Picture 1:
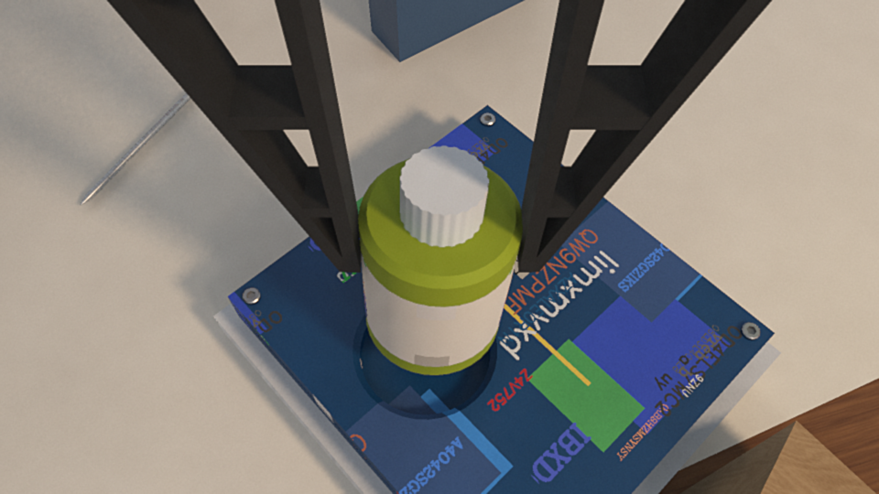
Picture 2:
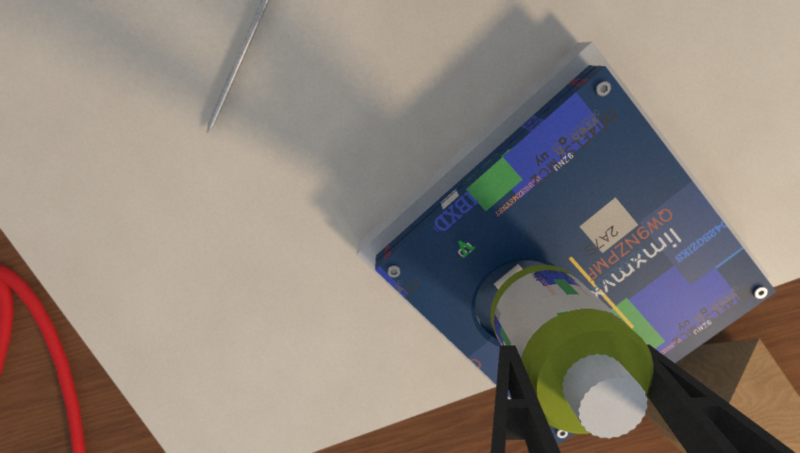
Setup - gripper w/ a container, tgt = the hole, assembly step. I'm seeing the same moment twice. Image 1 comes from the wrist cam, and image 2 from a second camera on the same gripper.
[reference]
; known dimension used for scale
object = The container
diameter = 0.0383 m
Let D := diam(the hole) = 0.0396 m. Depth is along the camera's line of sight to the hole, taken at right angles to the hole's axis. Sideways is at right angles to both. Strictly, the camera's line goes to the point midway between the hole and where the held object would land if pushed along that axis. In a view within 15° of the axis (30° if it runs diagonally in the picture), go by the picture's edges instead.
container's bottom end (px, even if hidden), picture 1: [432, 316]
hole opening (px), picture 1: [425, 348]
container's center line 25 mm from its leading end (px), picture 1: [436, 271]
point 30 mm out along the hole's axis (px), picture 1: [424, 305]
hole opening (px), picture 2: [522, 305]
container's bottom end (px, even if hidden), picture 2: [537, 308]
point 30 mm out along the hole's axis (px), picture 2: [543, 345]
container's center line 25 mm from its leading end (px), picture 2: [561, 339]
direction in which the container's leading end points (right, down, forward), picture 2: [-0.06, -0.27, 0.96]
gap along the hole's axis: 12 mm
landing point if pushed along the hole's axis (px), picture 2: [529, 294]
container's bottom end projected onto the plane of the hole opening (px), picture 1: [432, 332]
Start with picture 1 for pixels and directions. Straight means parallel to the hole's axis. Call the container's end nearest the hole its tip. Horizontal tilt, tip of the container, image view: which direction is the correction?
Right
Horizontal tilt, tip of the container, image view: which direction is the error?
Left
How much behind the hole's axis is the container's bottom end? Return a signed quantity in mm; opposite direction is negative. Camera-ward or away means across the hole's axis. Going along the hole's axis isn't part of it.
+5
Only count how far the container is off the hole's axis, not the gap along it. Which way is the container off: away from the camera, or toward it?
away
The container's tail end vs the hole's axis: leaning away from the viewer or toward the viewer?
away
